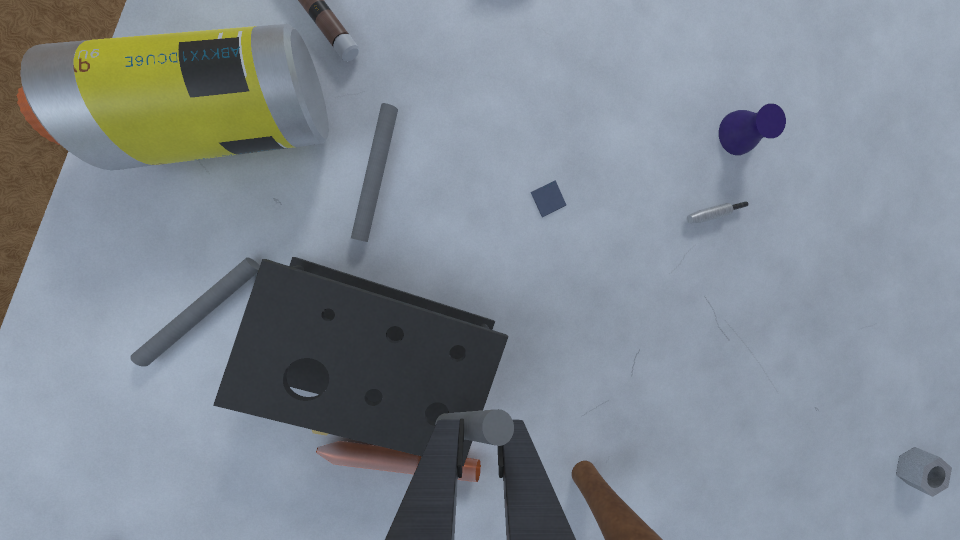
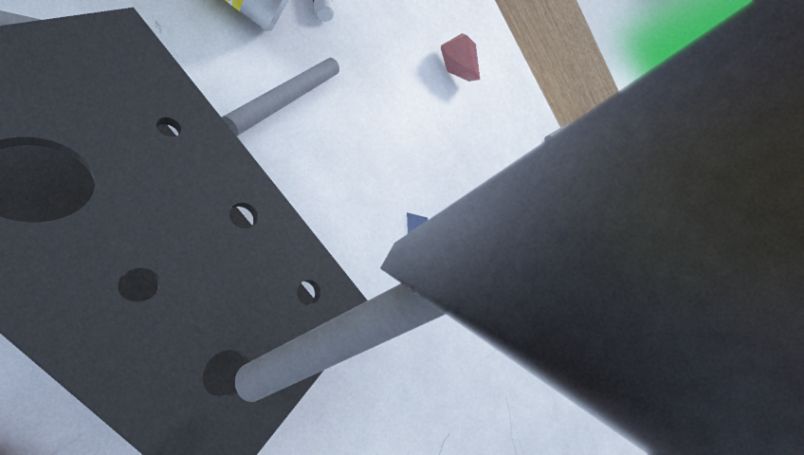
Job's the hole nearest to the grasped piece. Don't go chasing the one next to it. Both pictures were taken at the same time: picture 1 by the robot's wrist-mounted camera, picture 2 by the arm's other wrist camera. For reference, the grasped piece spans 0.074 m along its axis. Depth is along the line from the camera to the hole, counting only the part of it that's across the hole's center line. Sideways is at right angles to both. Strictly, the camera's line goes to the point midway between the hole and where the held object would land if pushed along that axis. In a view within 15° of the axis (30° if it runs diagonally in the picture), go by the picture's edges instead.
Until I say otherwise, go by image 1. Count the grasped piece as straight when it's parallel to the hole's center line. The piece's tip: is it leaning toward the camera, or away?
away

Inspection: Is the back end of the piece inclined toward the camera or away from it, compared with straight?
The back end is inclined 25° toward the camera.

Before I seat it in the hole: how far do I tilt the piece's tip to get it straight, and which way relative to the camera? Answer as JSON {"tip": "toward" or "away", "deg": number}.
{"tip": "toward", "deg": 25}

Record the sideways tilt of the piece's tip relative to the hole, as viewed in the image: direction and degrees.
Left, 10°

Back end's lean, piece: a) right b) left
a

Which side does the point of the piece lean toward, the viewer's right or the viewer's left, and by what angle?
The viewer's left, 10°

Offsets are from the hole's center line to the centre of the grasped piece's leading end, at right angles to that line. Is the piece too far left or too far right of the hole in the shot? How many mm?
Right, 3.6 mm
